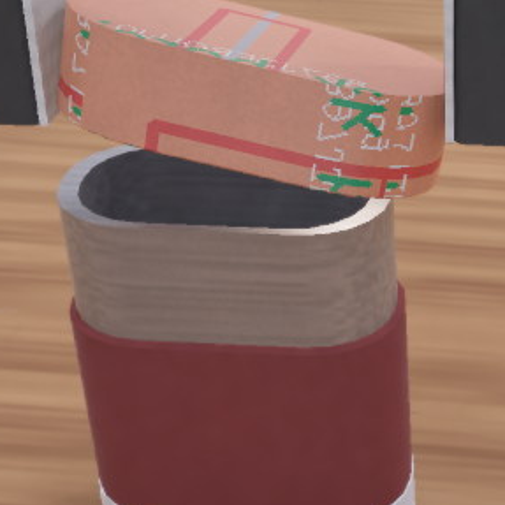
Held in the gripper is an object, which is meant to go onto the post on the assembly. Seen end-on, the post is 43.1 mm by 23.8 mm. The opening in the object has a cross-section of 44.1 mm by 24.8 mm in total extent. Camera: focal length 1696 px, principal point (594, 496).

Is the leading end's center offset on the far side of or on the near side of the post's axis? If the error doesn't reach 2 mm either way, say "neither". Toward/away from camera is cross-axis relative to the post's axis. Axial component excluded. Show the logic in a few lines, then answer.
Leading end at (252, 139), post at (227, 186)
Gap along the axis ≈ 6.9 mm
Pushed straight on, it lands at (256, 187)
Its miss has a component of 3.0 px to the near side
Scale that way ≈ 3.58 px/mm
Offset = 3.0 / 3.58 = 0.8 mm
Answer: neither

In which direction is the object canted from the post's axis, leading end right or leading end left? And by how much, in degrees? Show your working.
Leading end at (252, 139)
10 mm back along its center line: (263, 62)
If it were straight, that would be at (245, 65)
The difference has a component of 19.0 px right
At about 8.13 px/mm, that's 19.0 / 8.13 = 2.3 mm
Its rear end leans asin(2.3 / 10) = 13° that way, so its leading end points left
Answer: 13° left

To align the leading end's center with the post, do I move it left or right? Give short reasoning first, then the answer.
Leading end at (252, 139), post at (227, 186)
Gap along the axis ≈ 6.9 mm
Pushed straight on, it lands at (256, 187)
Its miss has a component of 29.5 px right
Scale that way ≈ 7.8 px/mm
Offset = 29.5 / 7.8 = 3.8 mm
Answer: left

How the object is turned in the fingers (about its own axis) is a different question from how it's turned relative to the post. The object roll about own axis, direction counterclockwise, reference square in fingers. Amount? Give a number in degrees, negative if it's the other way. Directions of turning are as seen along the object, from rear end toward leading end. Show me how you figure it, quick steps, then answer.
Across its leading end, its midline runs from (63, 94) to (436, 182)
Square in the fingers, that would run from (64, 94) to (436, 182)
So it's rolled about 0°
Answer: 0

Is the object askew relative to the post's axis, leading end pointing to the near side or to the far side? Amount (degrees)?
8° to the near side

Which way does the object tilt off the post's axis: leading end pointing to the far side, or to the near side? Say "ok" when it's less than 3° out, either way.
near side
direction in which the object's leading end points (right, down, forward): [-0.23, 0.87, 0.44]
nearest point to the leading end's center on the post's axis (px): (221, 138)
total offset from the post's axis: 3.9 mm
